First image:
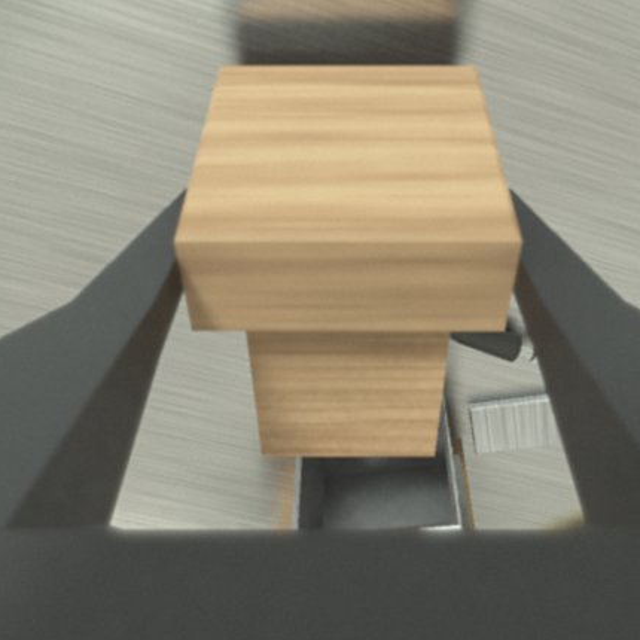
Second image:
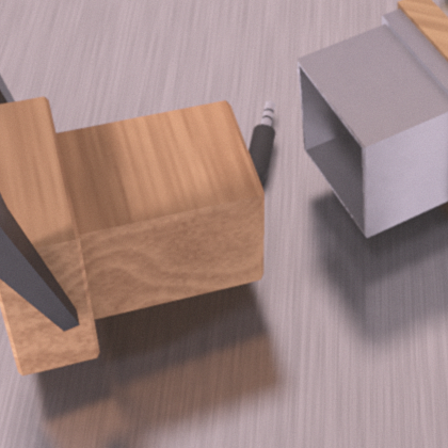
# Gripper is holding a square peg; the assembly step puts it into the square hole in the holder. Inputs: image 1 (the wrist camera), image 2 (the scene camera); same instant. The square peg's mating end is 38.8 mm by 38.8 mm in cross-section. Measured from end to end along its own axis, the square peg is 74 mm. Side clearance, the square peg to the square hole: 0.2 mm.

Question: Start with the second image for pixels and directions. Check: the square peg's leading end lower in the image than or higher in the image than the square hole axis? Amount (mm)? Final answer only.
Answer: Lower, 1.2 mm
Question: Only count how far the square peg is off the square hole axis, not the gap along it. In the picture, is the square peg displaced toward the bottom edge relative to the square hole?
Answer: Yes
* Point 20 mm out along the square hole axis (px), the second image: [273, 173]
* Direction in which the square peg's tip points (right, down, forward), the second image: [0.95, -0.19, 0.26]
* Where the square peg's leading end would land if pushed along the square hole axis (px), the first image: [367, 463]
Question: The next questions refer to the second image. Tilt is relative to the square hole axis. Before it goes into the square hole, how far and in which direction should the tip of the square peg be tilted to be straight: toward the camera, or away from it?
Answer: 2.2° away from the camera
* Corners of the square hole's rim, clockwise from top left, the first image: [304, 413], [438, 397], [454, 521], [296, 537]
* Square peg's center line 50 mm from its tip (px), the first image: [348, 237]
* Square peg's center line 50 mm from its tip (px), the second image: [79, 225]
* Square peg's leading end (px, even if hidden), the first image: [348, 388]
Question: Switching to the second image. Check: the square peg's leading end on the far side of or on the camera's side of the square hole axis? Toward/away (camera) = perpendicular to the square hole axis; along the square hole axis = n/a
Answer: Camera's side
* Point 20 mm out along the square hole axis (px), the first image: [360, 413]
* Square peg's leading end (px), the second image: [247, 189]
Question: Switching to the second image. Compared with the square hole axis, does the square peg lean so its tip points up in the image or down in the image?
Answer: Down
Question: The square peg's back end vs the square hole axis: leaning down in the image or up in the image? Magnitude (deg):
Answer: Up, 10.9 deg
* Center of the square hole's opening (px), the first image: [372, 462]
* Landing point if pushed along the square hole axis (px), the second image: [334, 152]
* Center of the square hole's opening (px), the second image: [331, 149]
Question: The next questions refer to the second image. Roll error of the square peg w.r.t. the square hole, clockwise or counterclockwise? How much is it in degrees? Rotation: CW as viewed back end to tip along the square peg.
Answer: Clockwise, 0.4 deg
